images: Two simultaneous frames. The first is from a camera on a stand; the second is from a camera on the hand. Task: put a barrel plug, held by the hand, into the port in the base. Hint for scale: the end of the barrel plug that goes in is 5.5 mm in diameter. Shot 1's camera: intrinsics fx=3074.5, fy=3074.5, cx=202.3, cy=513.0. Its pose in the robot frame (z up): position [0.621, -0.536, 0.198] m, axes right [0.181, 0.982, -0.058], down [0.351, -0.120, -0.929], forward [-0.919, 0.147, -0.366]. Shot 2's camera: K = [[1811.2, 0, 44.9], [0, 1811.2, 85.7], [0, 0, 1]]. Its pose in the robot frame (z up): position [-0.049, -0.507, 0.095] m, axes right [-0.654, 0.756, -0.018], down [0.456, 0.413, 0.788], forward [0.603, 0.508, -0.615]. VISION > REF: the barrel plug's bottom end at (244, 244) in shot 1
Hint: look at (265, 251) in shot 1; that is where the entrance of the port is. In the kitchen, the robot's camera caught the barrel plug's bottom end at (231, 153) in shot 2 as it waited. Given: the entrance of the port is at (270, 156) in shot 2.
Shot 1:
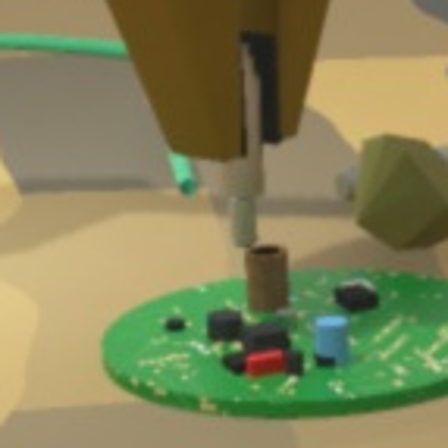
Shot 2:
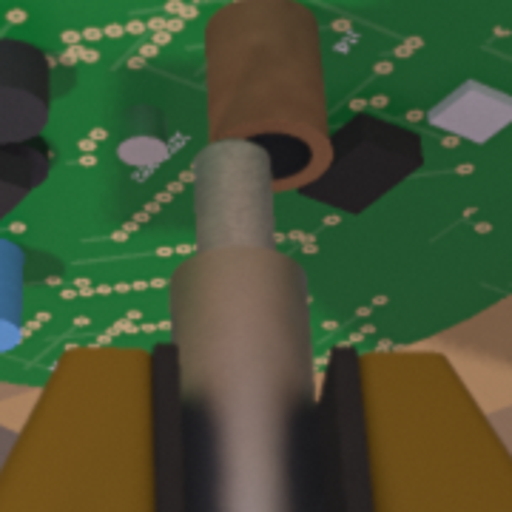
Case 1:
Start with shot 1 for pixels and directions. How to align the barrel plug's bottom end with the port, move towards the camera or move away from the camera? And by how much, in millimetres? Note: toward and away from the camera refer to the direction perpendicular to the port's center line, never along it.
Away, 0.7 mm

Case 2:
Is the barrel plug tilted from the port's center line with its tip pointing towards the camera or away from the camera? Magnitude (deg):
0°
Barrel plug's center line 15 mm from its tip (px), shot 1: (240, 174)
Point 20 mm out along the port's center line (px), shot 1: (260, 156)
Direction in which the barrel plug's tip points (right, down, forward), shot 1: [0.06, 0.93, 0.37]
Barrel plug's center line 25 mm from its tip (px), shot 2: (247, 470)
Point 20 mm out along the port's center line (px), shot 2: (287, 396)
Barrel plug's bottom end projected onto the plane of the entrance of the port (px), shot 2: (230, 133)
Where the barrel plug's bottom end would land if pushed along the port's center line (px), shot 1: (245, 253)

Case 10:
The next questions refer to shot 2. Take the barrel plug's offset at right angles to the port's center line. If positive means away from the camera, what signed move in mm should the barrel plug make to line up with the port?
+3.2 mm
